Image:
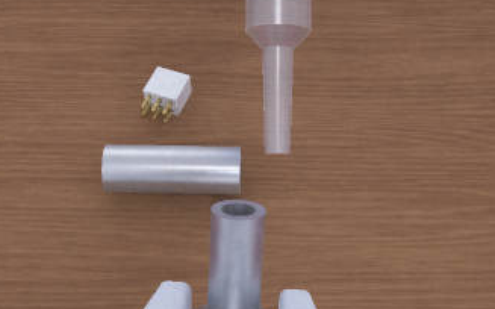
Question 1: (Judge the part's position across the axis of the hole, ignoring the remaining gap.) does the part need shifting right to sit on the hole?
no
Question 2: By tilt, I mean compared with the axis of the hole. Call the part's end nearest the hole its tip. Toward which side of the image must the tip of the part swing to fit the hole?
Left
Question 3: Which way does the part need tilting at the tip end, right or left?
Left
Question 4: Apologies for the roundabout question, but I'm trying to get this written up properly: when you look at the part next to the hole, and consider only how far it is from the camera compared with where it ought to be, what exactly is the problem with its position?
It's too far from the camera
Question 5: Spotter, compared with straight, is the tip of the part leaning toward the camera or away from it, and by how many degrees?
Toward the camera, 20°
